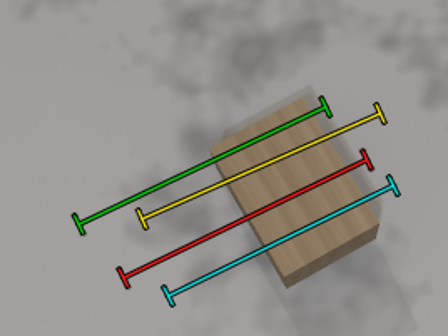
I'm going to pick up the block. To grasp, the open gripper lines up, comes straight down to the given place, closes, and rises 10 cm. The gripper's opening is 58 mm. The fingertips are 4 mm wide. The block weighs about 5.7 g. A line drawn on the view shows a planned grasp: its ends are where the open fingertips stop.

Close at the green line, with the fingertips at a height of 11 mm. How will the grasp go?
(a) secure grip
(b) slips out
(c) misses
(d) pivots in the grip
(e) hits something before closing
b
